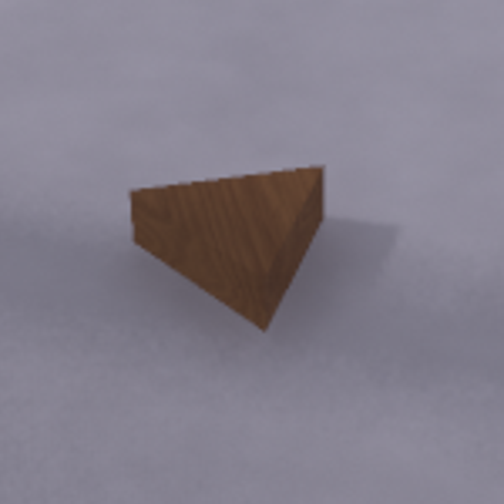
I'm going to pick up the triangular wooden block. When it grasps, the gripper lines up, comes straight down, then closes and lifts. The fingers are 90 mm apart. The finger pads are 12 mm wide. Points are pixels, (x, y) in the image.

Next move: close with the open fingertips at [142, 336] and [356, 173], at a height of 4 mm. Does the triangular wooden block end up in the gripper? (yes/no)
yes
